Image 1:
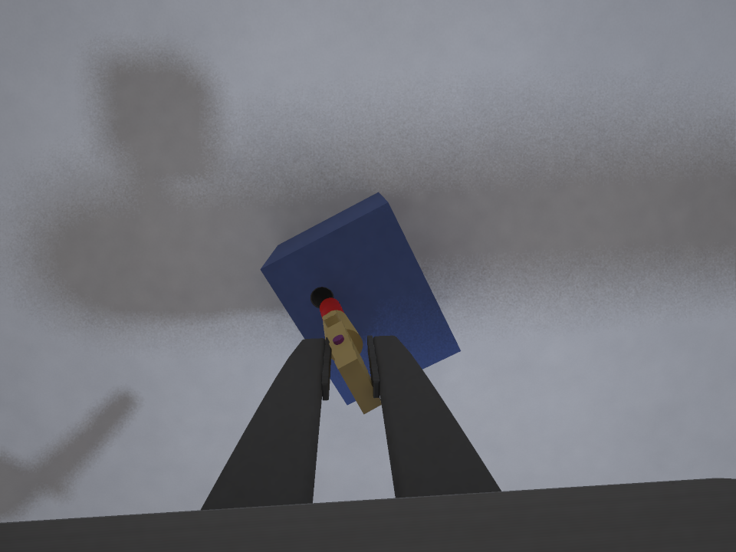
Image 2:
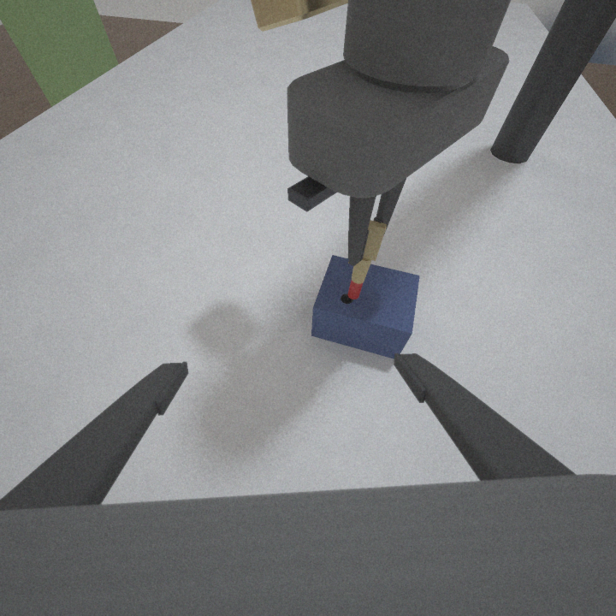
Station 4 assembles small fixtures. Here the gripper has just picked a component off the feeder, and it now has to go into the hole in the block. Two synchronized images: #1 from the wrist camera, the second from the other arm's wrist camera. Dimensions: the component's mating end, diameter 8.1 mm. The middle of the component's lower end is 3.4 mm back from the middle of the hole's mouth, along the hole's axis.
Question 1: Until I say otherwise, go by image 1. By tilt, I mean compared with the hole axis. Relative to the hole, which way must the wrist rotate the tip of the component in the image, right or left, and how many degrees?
Right, 9 degrees
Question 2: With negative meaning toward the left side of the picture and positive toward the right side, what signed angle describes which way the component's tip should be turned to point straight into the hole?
+9°
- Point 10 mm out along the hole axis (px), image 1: [320, 307]
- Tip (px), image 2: [353, 295]
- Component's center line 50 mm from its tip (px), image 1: [354, 370]
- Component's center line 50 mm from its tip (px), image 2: [369, 235]
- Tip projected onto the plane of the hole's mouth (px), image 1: [330, 304]
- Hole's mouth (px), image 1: [322, 297]
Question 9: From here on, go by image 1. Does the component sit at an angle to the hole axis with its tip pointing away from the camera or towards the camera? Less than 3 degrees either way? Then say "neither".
Away
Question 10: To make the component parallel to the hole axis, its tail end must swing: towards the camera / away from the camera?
Away
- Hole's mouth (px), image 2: [346, 298]
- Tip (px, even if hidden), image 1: [330, 307]
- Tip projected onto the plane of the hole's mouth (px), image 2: [352, 298]
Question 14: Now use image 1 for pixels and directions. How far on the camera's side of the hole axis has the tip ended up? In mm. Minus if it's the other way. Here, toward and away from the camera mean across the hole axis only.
-2.3
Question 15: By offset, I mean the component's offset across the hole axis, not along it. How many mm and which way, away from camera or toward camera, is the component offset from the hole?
2.3 mm away from the camera.
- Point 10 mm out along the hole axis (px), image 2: [348, 290]
